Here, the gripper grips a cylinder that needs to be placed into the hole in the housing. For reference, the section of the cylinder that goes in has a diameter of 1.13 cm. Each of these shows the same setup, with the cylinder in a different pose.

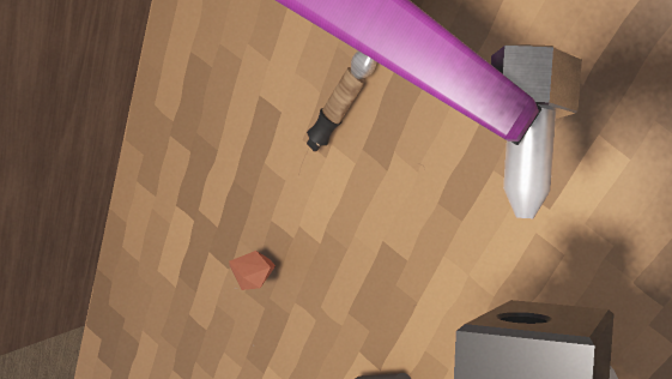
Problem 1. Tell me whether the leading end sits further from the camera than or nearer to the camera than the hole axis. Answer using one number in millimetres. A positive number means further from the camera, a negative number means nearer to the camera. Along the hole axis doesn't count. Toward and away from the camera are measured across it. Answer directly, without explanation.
2.0

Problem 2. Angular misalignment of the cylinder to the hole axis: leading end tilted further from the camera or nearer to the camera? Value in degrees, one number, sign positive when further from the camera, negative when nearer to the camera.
0

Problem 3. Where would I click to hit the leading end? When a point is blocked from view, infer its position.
[524, 217]

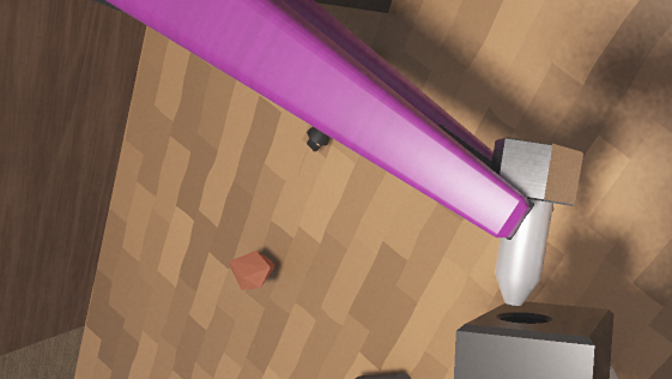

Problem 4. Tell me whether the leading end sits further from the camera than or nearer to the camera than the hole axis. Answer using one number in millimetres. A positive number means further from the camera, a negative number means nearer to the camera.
0.9

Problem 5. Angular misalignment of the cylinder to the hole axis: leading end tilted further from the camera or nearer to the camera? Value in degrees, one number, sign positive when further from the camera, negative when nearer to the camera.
1

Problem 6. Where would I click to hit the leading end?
[513, 303]

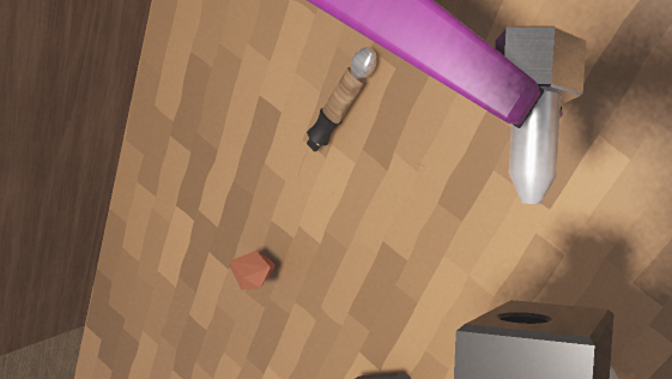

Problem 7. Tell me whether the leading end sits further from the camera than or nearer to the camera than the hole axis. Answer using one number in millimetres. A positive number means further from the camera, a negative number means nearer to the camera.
0.0

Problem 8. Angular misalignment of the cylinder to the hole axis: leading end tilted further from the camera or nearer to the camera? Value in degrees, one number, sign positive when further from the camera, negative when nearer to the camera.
0

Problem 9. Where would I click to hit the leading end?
[530, 203]

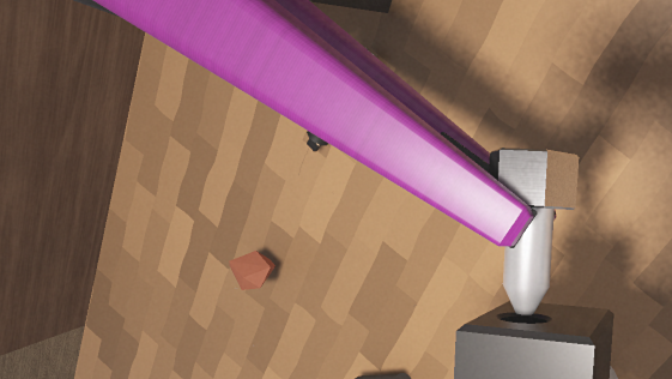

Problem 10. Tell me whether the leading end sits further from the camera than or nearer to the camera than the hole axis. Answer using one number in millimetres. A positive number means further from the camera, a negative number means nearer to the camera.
0.1

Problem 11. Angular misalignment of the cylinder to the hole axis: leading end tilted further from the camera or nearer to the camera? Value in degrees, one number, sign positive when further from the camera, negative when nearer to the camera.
0

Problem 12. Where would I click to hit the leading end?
[524, 313]

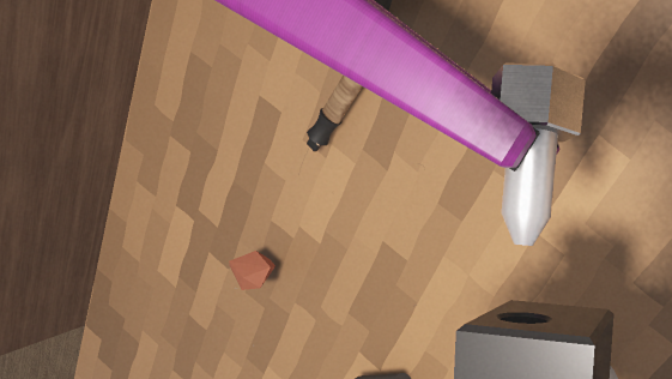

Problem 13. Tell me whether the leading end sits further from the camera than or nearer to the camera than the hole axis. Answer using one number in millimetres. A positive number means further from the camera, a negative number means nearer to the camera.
-6.5

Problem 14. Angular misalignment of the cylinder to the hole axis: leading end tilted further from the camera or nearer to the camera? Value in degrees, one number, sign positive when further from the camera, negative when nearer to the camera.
-4

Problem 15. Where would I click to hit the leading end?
[523, 245]

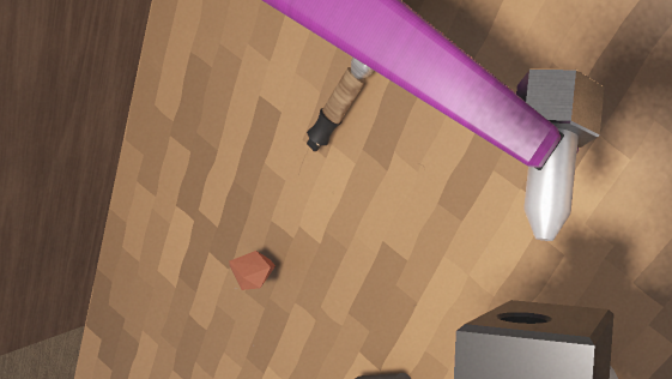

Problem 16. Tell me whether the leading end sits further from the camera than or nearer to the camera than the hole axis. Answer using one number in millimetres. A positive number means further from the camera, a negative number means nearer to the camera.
-1.1

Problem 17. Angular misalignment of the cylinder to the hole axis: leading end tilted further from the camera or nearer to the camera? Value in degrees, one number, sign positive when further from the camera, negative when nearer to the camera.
-10

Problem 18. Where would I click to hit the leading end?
[544, 239]

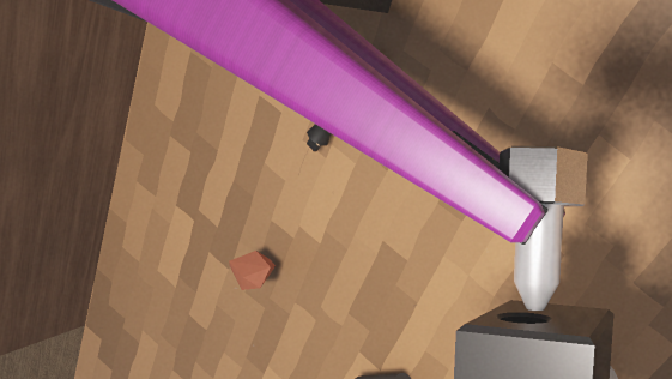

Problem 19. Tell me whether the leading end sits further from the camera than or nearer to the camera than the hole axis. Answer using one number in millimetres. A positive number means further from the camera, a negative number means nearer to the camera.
1.7

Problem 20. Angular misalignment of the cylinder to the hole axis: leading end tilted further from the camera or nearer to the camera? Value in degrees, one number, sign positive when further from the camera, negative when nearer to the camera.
-2

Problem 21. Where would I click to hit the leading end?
[535, 309]
